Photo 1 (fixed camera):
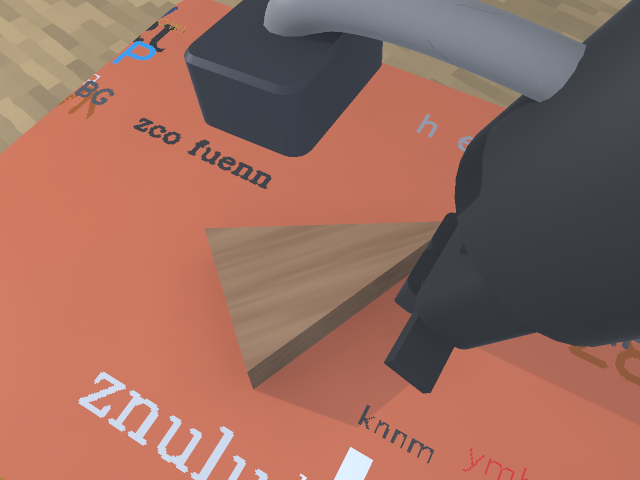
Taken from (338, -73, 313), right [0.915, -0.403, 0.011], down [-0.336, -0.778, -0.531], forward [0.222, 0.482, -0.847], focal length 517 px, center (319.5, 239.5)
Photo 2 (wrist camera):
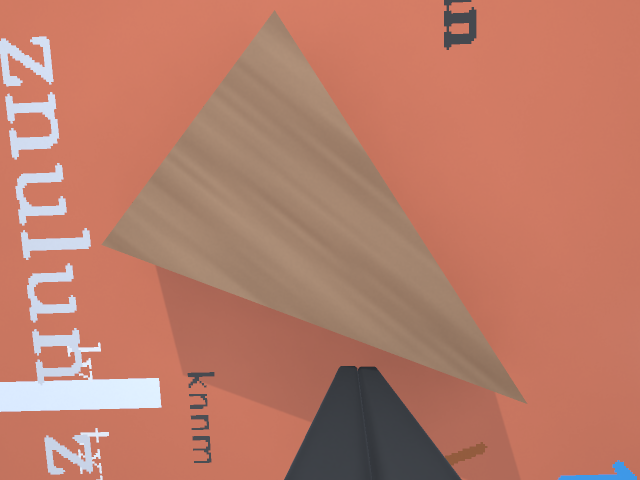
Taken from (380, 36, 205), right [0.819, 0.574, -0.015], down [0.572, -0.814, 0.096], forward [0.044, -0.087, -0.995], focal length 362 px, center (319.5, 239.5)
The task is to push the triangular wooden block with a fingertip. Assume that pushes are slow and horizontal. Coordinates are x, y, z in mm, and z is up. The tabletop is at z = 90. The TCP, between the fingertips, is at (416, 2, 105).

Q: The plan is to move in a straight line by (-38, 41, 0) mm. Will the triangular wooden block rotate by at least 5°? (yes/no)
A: yes
